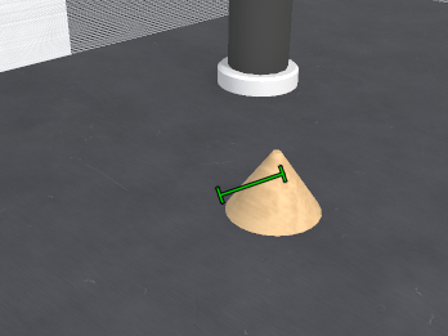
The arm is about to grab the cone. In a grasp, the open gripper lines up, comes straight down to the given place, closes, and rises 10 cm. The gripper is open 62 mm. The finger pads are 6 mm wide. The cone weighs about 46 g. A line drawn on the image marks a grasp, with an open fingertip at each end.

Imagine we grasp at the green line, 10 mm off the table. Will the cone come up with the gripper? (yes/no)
no
